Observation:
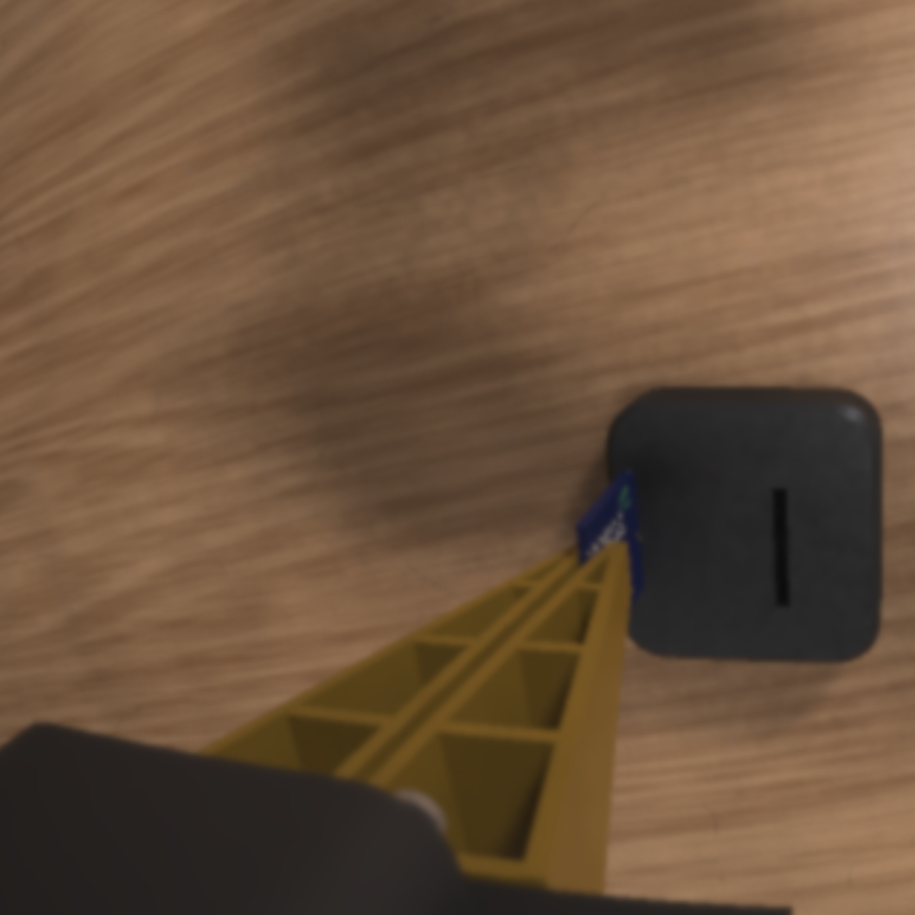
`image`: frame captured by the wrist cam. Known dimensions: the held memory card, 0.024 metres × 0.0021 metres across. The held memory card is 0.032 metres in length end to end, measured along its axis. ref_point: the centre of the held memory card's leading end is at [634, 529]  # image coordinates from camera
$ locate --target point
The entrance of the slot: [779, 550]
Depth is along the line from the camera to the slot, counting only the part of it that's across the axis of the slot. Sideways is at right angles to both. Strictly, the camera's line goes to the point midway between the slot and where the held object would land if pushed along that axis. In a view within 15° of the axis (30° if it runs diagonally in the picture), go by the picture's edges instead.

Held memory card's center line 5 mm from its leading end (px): [627, 537]
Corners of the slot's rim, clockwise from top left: [771, 490], [784, 490], [787, 608], [775, 608]
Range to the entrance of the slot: 19.7 cm
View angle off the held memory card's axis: 25°
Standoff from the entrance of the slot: 0 mm
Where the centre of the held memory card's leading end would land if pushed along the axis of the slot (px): [634, 528]
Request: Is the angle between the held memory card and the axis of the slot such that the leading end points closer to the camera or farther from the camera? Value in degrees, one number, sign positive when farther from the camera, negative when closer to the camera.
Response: 0
